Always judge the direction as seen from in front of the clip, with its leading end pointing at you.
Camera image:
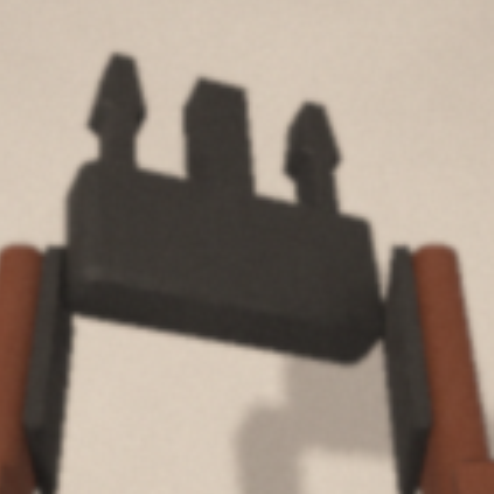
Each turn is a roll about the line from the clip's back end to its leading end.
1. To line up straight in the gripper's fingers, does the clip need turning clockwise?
Yes

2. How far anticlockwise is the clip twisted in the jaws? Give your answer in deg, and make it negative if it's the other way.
22
